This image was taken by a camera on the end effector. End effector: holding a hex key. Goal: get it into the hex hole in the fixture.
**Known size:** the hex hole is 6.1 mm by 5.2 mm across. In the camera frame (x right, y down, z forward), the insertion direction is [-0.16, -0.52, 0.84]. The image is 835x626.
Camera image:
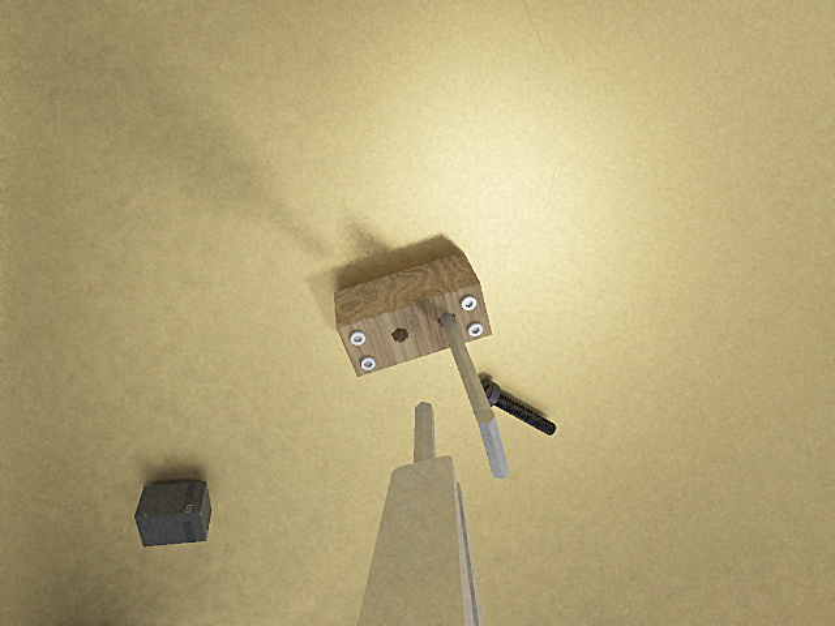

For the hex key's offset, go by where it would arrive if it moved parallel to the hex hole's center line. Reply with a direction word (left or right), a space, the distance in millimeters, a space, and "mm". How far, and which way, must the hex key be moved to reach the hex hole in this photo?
left 1.7 mm
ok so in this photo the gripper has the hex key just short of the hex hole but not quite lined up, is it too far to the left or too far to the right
too far to the right
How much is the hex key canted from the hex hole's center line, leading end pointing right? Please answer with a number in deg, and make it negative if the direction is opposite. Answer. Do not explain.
7
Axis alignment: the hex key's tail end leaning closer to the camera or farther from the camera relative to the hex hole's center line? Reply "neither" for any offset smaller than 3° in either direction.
Closer
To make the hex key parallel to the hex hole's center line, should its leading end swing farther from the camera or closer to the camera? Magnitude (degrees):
Closer, 16°
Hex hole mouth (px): (400, 335)
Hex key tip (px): (424, 409)
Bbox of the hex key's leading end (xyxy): [415, 401, 433, 417]
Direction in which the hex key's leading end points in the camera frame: [0.01, -0.30, 0.95]
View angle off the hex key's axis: 27°
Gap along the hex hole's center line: 37.6 mm
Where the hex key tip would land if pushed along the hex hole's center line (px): (405, 334)
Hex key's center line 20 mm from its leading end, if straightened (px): (438, 463)
